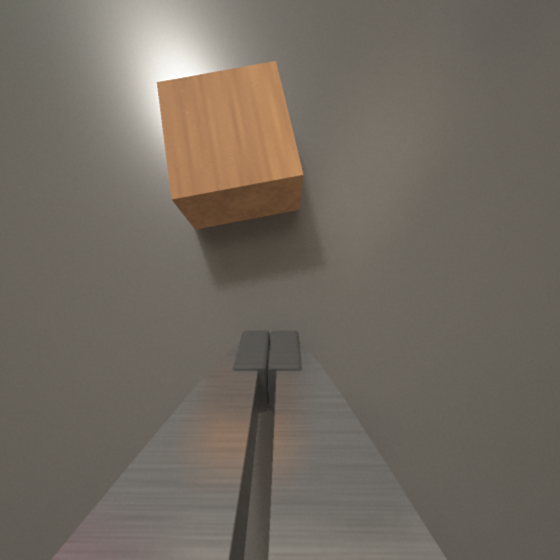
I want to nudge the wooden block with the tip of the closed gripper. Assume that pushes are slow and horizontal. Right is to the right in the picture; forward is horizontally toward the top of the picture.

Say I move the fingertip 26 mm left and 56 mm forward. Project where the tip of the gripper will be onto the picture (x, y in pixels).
(195, 182)

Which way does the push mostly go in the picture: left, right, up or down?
up

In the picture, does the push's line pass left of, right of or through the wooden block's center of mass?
Left of it

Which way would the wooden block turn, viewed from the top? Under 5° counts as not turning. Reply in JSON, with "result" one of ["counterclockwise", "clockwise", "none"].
{"result": "clockwise"}
